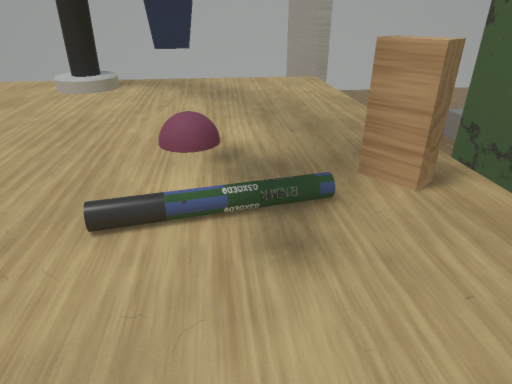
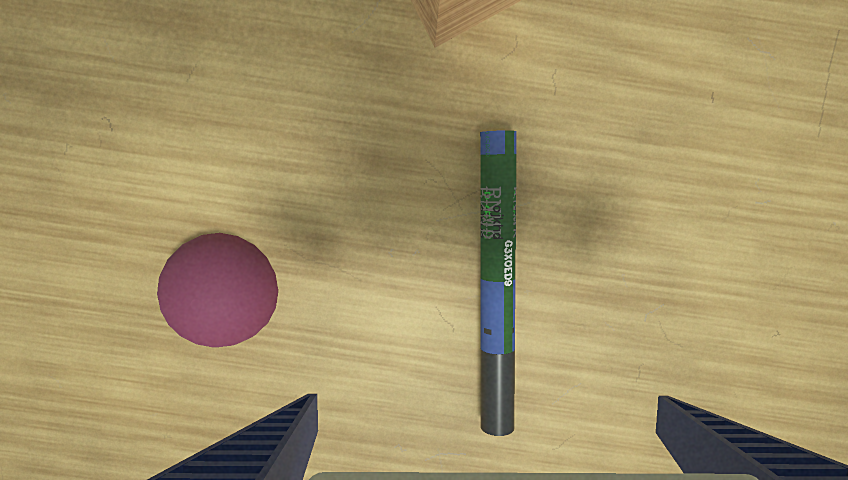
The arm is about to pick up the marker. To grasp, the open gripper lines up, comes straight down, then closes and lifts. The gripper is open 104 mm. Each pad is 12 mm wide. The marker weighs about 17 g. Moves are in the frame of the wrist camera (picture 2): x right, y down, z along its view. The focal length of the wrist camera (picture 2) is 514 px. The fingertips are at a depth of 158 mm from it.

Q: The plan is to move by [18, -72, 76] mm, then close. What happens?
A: It's held firmly, and lifts cleanly.

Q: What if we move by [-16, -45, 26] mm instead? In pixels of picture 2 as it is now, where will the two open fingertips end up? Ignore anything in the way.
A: [287, 262] and [578, 264]

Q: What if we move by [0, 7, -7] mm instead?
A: [312, 446] and [668, 447]
